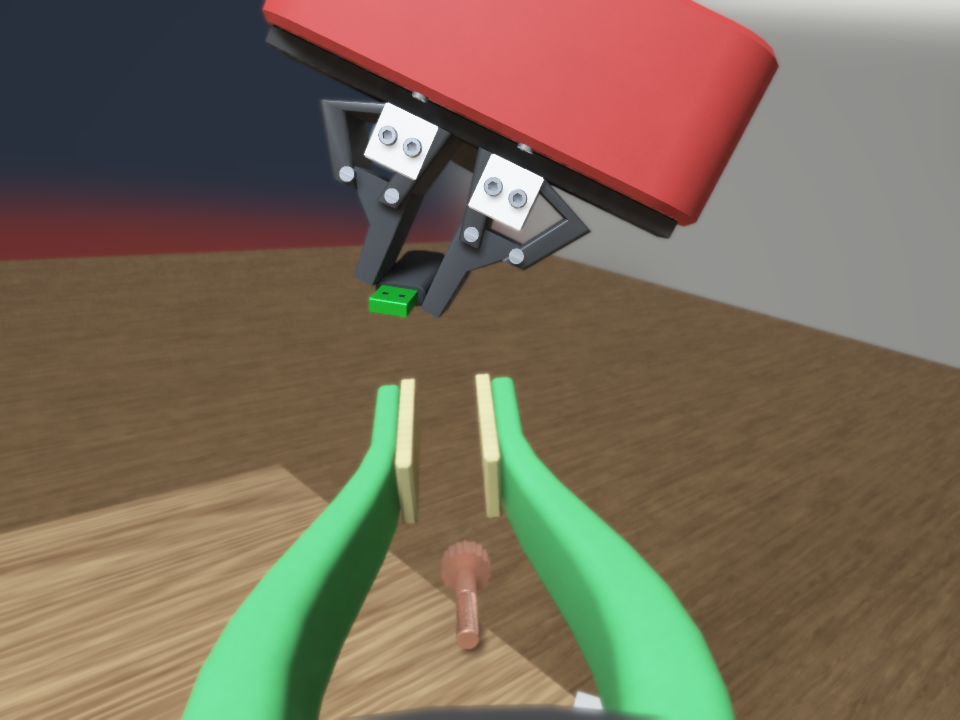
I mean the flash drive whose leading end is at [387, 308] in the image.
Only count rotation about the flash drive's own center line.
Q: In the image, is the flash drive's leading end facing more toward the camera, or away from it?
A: Toward
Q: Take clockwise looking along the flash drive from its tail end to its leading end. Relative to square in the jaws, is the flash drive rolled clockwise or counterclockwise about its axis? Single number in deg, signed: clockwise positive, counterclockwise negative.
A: 19
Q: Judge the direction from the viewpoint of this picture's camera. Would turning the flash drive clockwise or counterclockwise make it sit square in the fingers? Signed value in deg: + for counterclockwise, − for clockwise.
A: -19
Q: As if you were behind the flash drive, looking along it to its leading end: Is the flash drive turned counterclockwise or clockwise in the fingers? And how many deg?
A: Clockwise, 19°
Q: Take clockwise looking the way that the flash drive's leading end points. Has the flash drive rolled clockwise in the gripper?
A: Yes
